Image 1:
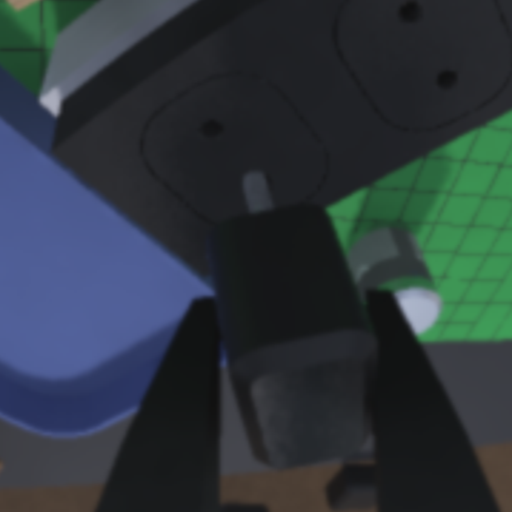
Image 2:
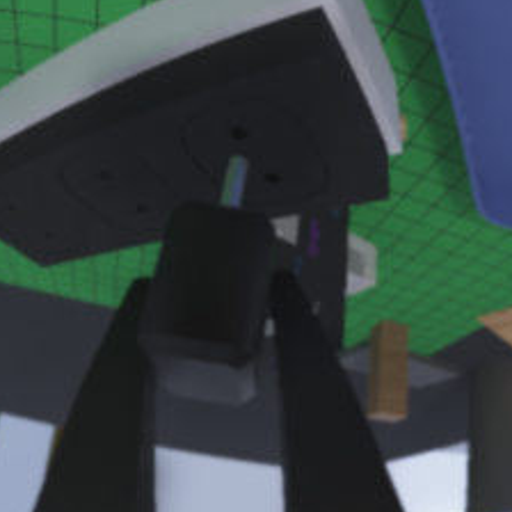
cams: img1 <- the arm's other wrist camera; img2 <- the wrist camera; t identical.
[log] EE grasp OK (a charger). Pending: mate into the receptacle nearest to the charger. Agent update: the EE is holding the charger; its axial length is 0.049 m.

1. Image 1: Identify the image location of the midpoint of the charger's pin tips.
[258, 214]
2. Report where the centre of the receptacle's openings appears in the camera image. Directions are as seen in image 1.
[237, 158]
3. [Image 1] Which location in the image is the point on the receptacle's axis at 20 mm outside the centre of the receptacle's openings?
[248, 221]
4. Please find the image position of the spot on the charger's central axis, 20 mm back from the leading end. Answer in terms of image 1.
[277, 285]
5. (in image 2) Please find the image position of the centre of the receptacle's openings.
[256, 158]
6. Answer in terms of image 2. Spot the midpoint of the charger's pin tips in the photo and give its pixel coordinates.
[240, 185]
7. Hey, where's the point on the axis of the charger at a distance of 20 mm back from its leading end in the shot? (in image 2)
[225, 257]
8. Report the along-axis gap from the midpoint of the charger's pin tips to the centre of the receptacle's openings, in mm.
13.4
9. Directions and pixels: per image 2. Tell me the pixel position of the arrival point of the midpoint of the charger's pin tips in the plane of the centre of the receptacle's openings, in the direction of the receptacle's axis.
[247, 145]
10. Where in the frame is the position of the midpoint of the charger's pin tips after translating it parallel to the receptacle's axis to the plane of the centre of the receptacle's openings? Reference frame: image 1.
[250, 173]
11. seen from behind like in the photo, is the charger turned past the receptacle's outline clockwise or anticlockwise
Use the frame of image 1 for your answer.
clockwise
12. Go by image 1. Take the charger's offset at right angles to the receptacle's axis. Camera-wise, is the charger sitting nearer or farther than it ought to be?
farther
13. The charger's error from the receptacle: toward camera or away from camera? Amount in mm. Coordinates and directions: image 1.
Away from camera, 4.9 mm.
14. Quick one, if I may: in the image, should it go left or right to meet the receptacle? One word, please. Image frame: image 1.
left
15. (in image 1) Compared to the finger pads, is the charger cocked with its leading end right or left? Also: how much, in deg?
12 degrees left
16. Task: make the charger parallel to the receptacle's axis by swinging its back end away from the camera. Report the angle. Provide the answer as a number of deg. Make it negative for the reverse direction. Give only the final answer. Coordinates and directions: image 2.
-1
